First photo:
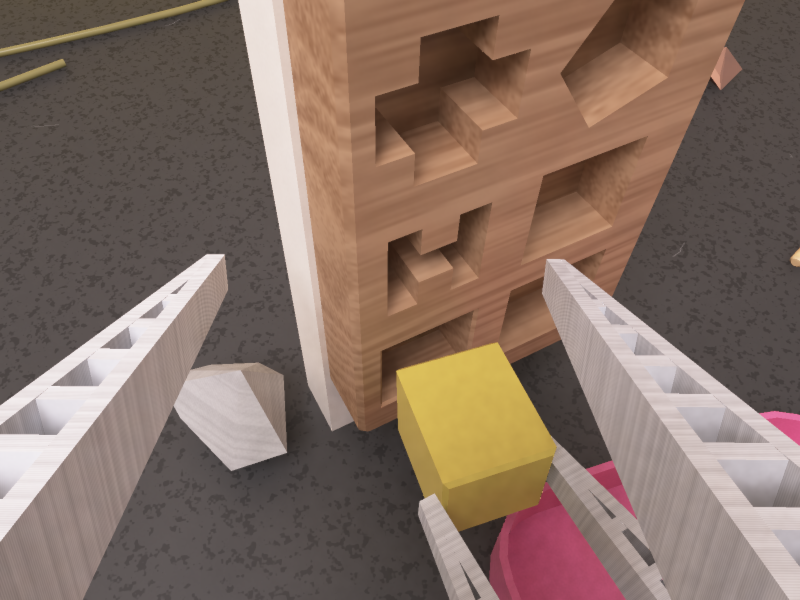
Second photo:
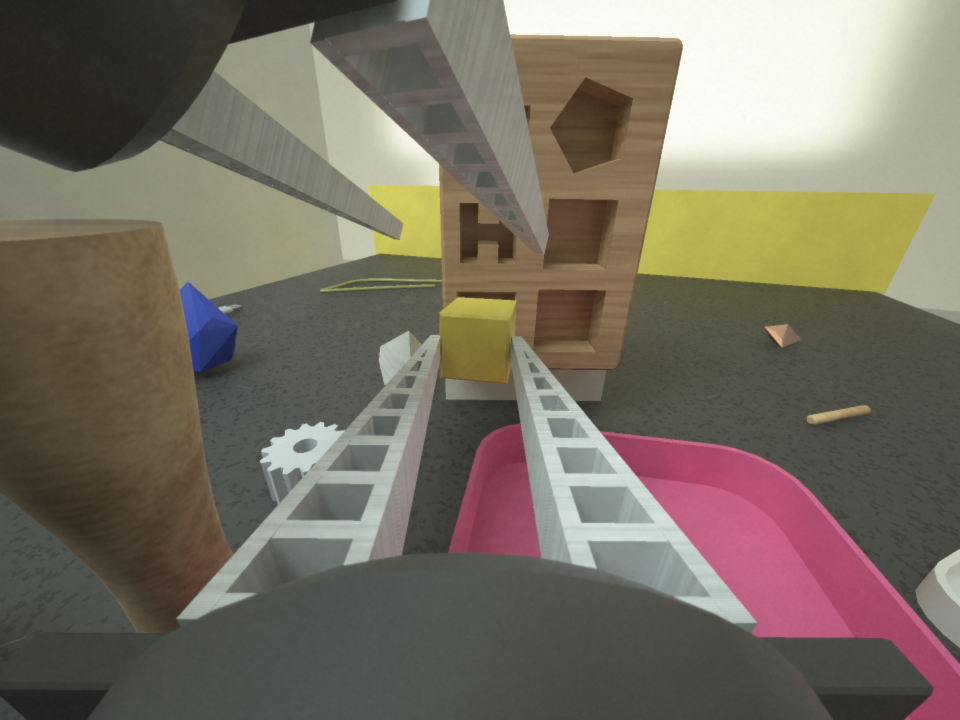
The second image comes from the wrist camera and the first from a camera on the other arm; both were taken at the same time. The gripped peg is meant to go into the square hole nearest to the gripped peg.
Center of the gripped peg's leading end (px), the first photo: (444, 384)
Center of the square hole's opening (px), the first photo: (427, 359)
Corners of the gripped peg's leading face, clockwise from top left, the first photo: (399, 369), (491, 343), (483, 398), (400, 422)
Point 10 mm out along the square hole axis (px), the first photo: (445, 385)
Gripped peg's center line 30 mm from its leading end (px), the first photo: (485, 473)
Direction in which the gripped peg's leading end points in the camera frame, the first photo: [-0.31, -0.70, 0.65]
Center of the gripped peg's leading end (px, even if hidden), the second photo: (486, 327)
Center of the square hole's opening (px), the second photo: (486, 320)
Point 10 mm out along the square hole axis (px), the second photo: (486, 327)
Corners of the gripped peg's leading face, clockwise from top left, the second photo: (460, 299), (514, 302), (511, 354), (460, 350)
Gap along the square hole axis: 9.6 mm
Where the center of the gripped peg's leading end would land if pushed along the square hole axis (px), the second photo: (486, 321)
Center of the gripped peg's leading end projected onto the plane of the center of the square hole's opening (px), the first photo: (427, 360)
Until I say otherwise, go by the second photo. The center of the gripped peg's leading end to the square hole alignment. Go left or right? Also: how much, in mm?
0.0 mm
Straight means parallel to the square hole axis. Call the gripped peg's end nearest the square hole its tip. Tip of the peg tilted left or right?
Right
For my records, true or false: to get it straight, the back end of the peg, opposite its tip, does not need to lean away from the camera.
False
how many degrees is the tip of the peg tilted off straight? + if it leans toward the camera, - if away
-6°
